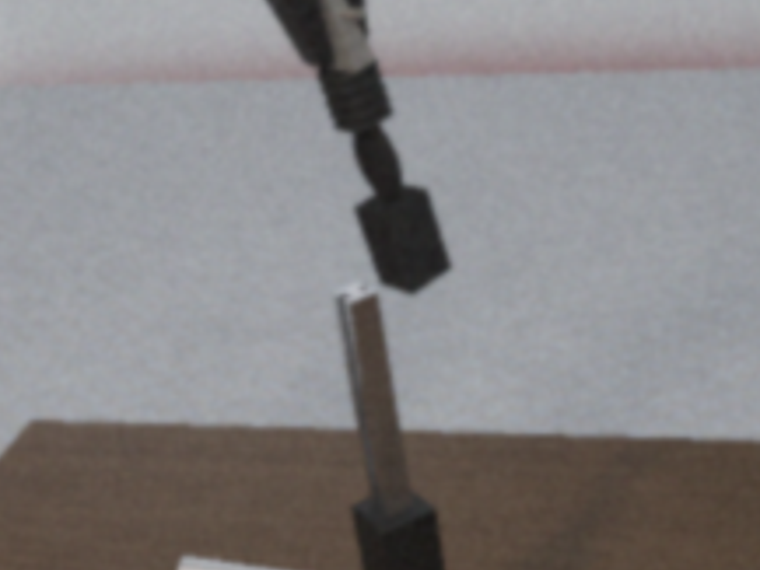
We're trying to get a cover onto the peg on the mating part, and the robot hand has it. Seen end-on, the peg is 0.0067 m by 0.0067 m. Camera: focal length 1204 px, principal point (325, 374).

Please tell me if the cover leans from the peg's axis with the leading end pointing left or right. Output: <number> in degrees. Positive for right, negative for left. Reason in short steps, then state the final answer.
Leading end at (416, 276)
50 mm back along its center line: (336, 36)
If it were straight, that would be at (378, 21)
The difference has a component of 43.9 px left
At about 5.68 px/mm, that's 43.9 / 5.68 = 7.7 mm
Its back end leans asin(7.7 / 50) = 9° that way, so its leading end points right
Answer: +9
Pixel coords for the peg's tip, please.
(354, 292)
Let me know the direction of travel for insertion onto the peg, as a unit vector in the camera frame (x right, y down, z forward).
[0.17, 0.87, 0.46]
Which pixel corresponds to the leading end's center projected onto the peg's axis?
(353, 286)
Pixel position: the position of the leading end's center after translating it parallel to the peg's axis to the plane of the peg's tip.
(416, 282)
